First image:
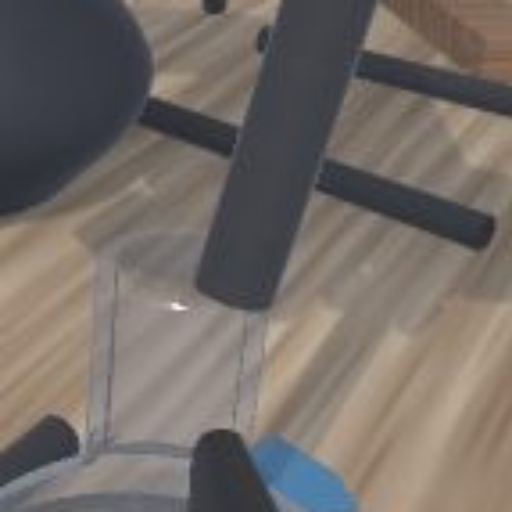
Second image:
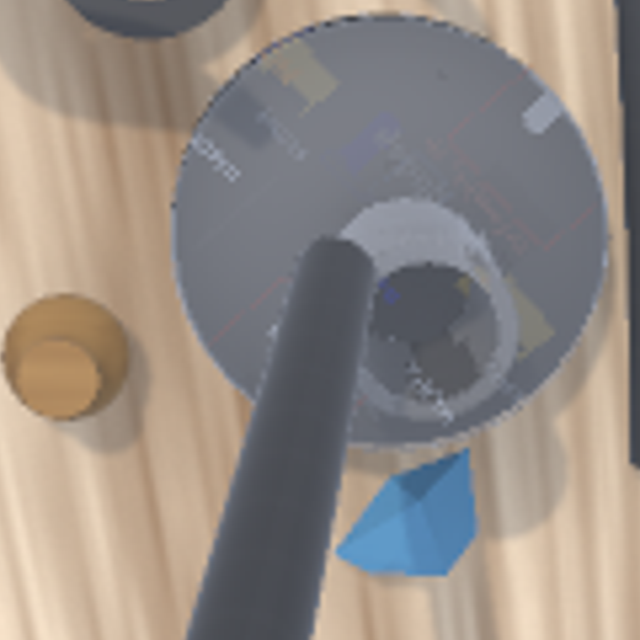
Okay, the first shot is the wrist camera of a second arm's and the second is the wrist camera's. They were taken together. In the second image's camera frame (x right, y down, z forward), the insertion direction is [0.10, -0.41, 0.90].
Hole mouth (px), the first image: (184, 264)
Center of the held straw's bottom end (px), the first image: (233, 290)
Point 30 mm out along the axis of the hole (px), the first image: (206, 43)
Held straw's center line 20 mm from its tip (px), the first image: (284, 137)
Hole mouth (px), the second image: (427, 332)
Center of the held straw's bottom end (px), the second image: (335, 276)
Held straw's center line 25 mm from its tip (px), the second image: (316, 358)
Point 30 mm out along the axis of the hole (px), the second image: (452, 400)
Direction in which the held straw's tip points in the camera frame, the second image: [0.21, -0.54, 0.81]
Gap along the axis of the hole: 4 mm
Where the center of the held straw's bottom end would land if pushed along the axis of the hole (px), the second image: (333, 270)
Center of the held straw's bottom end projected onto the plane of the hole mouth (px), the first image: (230, 316)
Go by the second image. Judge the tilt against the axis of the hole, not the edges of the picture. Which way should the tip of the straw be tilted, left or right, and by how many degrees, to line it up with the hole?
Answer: Left, 6.8 degrees
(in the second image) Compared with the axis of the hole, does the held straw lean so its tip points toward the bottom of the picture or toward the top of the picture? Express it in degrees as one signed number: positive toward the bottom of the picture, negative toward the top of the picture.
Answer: -9.0
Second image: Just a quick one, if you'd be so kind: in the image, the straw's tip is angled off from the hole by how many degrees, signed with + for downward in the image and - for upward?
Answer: -9.0°
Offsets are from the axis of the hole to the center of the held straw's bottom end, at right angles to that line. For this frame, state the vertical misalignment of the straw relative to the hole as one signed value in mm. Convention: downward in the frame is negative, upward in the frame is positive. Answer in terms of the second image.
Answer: +7 mm
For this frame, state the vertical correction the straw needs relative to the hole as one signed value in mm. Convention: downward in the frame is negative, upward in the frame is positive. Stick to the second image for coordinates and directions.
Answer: -7 mm
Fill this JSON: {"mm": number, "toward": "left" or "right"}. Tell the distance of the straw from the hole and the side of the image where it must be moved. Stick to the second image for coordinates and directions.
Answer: {"mm": 12, "toward": "right"}
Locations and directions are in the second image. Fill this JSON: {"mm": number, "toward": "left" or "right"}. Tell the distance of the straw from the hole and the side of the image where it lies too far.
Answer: {"mm": 12, "toward": "left"}
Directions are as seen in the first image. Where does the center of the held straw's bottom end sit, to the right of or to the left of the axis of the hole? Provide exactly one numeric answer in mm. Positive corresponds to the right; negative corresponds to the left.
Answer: 6
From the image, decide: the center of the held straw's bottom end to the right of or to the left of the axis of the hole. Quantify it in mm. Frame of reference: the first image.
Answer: 6 mm right
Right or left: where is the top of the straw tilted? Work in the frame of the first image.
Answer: right
